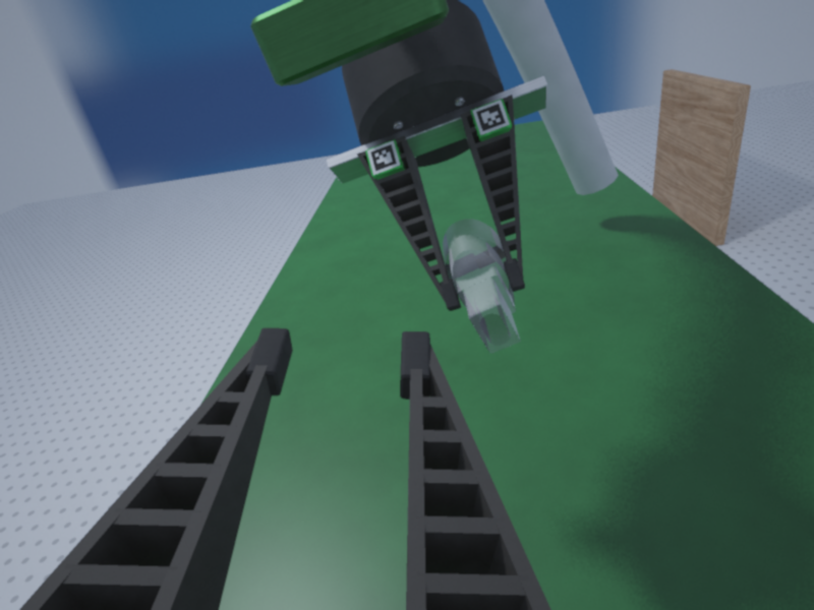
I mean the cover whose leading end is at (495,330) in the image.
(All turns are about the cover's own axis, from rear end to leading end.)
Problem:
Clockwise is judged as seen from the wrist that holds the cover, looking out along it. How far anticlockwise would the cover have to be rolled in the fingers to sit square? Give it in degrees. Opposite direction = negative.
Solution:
9

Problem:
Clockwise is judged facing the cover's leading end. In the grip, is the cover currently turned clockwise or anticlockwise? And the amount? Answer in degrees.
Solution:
Anticlockwise, 9°

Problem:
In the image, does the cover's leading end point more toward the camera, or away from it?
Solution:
Toward

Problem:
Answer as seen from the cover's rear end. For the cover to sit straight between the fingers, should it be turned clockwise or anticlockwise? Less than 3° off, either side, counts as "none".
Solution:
Anticlockwise

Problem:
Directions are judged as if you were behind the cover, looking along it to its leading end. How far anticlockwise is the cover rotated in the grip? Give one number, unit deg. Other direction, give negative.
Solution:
-9
